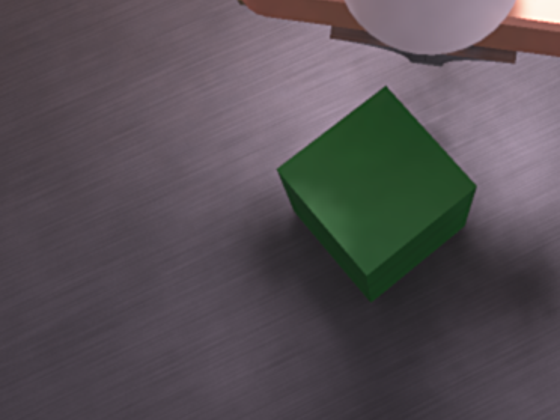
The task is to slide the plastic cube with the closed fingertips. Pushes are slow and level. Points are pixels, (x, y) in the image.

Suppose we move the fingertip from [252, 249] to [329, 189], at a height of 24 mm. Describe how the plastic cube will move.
It slides, and turns clockwise by about 15° (seen from above).
